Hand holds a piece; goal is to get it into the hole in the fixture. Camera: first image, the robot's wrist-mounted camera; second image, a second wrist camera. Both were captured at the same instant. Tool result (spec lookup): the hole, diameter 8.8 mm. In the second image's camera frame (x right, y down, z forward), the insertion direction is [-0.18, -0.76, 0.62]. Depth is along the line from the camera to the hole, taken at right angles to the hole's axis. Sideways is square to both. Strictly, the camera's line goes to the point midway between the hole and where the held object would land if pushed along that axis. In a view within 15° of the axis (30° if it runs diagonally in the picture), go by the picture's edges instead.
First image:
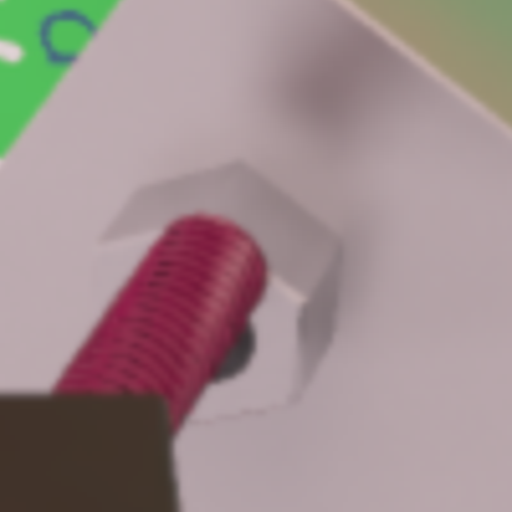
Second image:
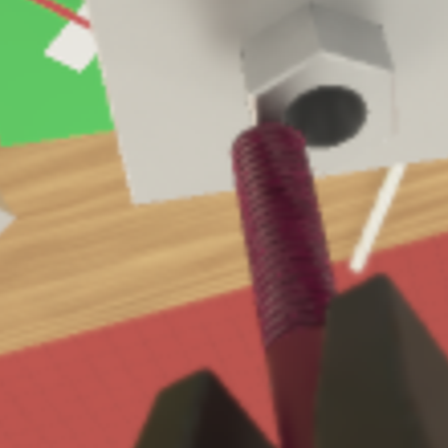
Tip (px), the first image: (213,262)
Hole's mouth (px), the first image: (193,328)
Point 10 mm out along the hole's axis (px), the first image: (138,414)
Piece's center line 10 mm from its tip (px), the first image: (157,347)
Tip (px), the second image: (267,148)
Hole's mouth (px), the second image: (325,117)
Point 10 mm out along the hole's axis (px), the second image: (342,186)
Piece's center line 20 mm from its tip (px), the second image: (296,296)
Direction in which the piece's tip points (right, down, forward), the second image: [-0.18, -0.76, 0.62]
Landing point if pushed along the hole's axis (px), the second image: (266,140)
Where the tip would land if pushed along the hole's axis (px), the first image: (219,253)
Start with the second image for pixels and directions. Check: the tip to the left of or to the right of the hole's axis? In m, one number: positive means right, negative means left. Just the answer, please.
-0.0065
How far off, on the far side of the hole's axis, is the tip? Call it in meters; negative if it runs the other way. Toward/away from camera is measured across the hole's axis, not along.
0.0015
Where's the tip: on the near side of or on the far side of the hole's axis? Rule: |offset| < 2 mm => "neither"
neither
